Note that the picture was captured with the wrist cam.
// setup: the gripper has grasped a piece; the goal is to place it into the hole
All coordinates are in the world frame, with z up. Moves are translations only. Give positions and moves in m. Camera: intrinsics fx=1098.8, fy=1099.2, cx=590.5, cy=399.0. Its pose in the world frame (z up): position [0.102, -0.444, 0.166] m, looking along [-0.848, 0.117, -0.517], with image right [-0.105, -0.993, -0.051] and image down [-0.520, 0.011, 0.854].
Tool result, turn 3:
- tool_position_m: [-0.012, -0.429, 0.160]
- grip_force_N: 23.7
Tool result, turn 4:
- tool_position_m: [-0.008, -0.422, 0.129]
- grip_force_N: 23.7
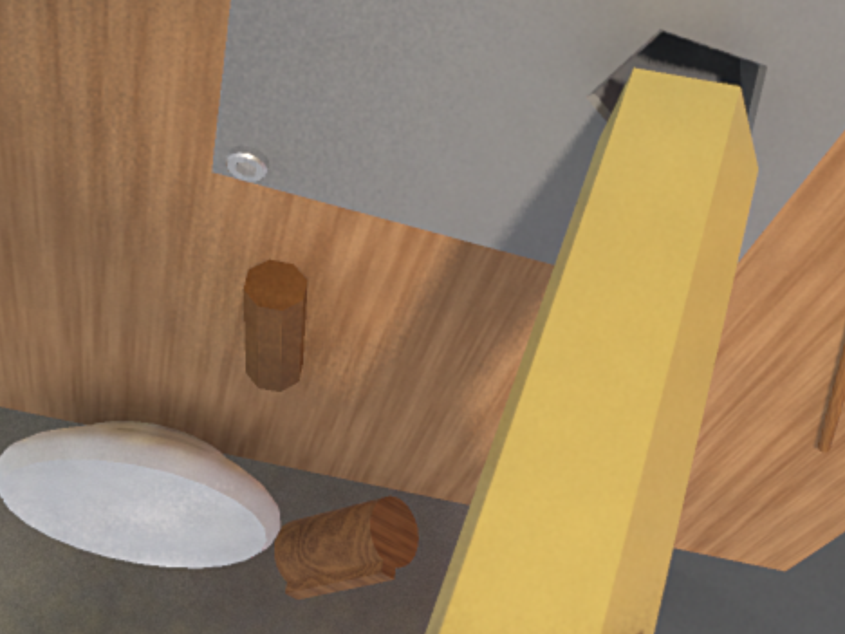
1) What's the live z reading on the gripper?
0.129
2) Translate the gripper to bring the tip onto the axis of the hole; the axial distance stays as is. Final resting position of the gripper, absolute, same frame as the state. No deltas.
[-0.008, -0.422, 0.129]
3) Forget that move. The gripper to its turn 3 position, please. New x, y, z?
[-0.012, -0.429, 0.160]
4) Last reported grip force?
23.7 N
